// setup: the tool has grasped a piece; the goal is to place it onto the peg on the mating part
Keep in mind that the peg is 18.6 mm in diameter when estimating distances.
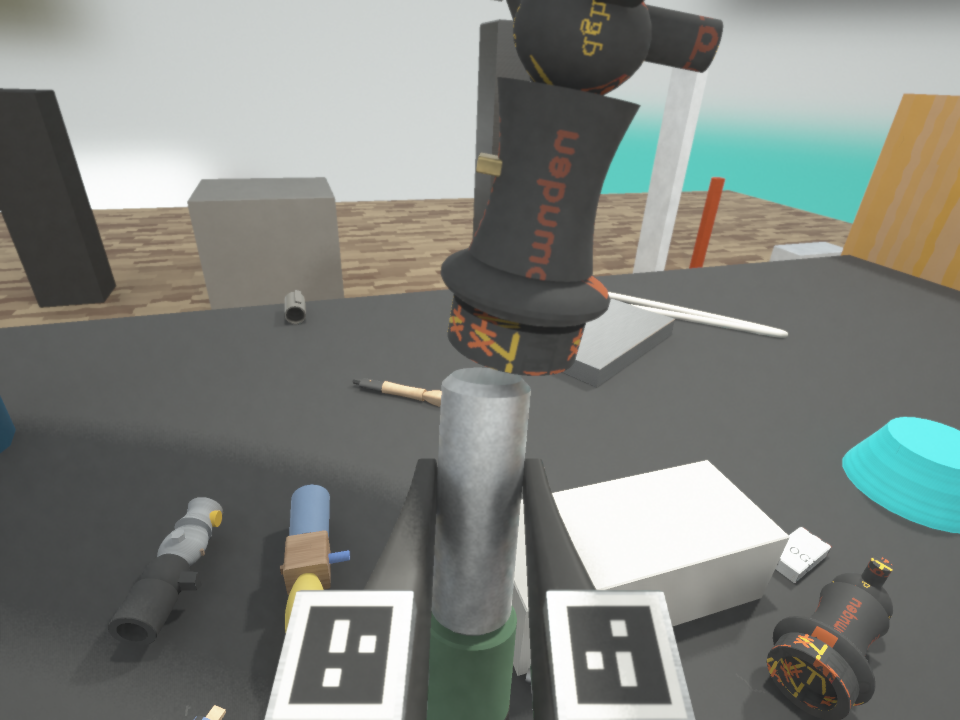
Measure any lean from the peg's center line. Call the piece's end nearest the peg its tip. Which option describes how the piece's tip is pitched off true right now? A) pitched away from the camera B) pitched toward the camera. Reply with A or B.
A

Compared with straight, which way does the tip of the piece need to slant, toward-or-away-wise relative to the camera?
Toward the camera

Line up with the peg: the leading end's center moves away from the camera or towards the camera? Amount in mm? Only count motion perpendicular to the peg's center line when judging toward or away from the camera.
4.2 mm towards

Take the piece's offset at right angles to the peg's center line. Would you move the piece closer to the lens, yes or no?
Yes

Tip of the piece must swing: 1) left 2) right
2
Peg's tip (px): (487, 375)
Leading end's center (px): (511, 344)
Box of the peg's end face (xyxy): [452, 367, 521, 385]
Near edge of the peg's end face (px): (485, 384)
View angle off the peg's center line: 76°
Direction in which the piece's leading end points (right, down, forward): [-0.17, 0.88, 0.45]
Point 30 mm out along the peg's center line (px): (497, 227)
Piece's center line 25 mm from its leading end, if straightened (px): (520, 222)
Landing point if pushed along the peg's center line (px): (509, 372)
